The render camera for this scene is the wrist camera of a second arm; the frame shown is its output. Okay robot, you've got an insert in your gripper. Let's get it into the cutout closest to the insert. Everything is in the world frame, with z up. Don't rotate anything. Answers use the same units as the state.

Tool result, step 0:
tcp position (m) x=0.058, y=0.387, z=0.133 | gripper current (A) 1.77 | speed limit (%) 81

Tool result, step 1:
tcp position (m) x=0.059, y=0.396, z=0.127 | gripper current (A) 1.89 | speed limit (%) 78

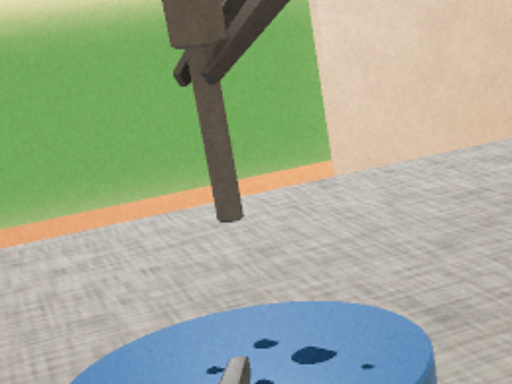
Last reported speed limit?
78%
